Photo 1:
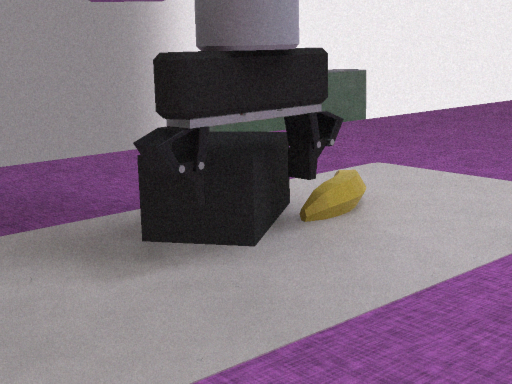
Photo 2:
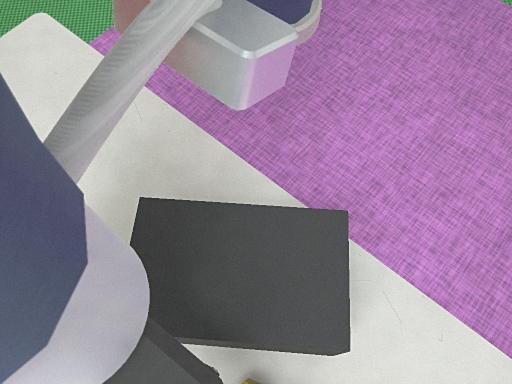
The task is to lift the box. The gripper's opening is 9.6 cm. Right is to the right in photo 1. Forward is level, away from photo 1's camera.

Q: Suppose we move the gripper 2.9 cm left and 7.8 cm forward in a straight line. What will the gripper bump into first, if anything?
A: The box
